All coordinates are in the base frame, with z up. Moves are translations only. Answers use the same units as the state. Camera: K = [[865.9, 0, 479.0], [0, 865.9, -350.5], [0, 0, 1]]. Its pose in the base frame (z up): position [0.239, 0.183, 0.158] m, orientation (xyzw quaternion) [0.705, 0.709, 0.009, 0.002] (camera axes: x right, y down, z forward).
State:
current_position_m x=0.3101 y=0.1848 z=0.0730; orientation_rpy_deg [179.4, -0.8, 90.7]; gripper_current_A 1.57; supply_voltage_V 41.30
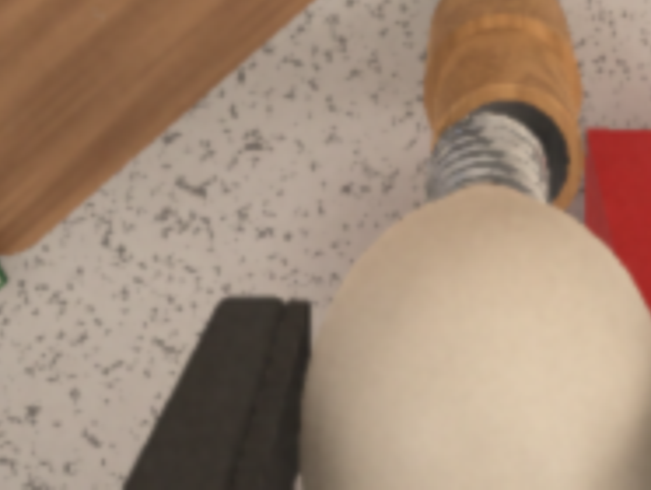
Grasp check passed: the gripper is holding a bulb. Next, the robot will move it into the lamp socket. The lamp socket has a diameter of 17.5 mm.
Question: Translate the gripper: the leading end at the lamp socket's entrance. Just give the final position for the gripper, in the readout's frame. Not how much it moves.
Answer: x=0.3092 y=0.1877 z=0.0727
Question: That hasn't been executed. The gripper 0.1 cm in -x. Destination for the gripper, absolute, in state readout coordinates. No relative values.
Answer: x=0.3091 y=0.1848 z=0.0730
